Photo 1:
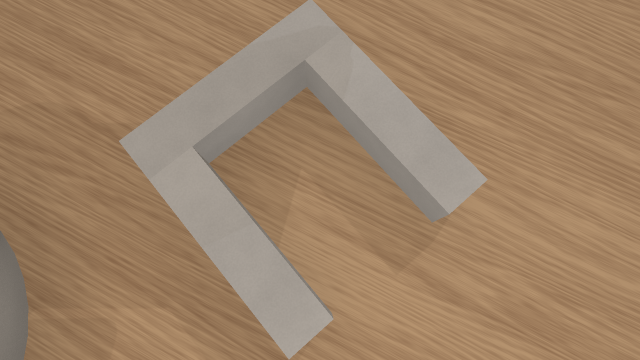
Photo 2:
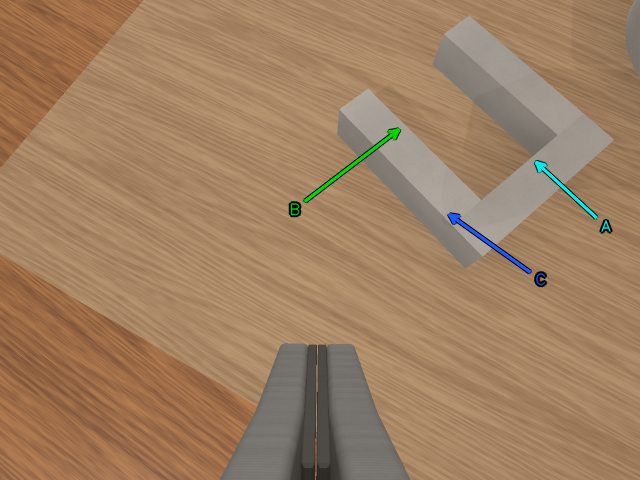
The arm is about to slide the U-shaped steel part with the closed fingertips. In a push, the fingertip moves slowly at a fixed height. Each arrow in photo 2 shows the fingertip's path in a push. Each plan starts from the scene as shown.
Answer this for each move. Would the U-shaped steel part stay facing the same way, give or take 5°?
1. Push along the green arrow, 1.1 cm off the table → No
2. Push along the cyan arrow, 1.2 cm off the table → No
